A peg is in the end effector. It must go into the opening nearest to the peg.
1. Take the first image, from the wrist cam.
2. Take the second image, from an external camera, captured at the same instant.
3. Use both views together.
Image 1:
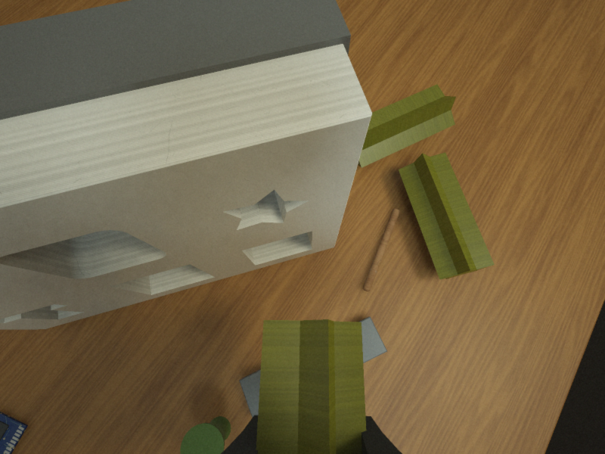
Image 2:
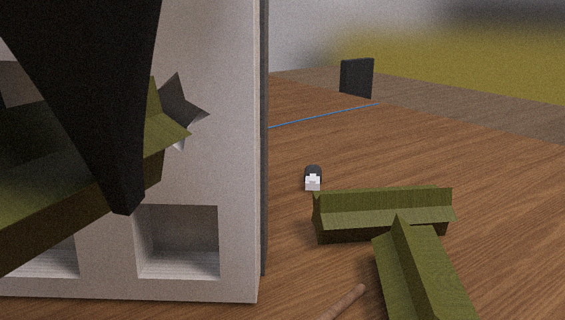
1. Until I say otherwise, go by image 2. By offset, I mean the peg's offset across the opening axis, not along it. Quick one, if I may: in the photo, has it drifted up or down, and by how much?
Up, 7.2 mm
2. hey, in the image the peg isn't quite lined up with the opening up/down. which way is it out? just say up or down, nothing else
up
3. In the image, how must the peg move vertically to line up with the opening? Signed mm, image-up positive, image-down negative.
-7.2 mm
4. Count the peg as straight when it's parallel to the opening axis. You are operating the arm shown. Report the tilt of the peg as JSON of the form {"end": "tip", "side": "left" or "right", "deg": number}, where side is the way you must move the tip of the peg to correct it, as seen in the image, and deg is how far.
{"end": "tip", "side": "left", "deg": 17}
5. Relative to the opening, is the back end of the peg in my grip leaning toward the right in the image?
No
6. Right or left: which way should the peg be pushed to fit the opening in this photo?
It should be pushed to the left.
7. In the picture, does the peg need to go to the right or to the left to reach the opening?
It needs to go to the left.
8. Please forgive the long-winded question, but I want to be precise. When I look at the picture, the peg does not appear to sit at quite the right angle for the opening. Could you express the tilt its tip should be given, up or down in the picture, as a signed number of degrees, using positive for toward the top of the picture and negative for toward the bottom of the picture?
+2°
